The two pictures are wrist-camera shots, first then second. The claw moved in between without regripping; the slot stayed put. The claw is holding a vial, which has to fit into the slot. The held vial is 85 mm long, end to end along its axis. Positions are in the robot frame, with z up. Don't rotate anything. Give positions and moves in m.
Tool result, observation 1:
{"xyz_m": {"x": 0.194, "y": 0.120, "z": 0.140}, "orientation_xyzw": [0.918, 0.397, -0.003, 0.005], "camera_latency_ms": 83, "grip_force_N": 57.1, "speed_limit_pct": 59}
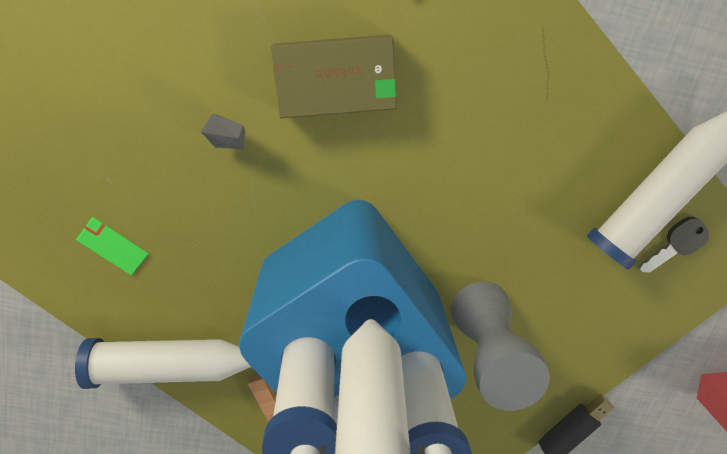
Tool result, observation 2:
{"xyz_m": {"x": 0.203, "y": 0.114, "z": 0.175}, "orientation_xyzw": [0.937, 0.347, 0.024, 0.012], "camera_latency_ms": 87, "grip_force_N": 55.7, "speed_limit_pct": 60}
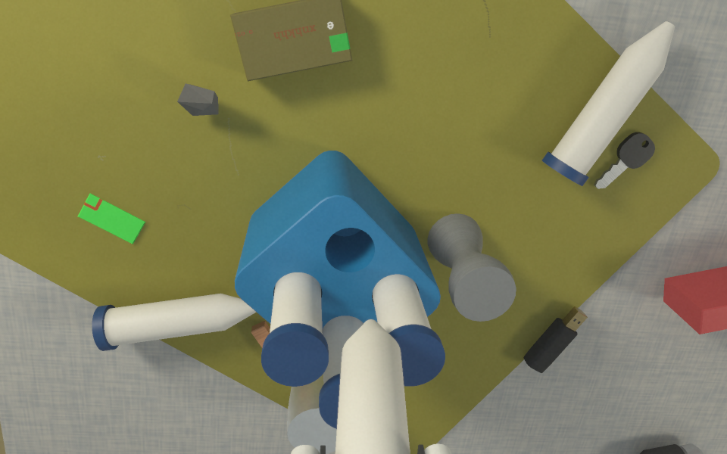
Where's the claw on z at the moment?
0.175

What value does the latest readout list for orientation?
[0.937, 0.347, 0.024, 0.012]
